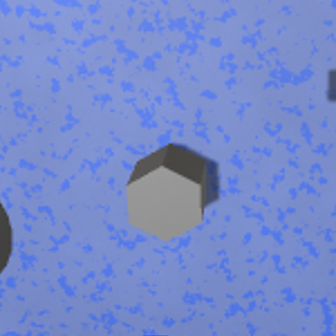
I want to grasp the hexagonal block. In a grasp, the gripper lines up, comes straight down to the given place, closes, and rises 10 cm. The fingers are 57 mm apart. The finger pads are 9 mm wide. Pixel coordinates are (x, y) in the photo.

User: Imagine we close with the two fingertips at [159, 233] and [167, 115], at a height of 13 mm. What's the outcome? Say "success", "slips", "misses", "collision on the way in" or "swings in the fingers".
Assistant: success
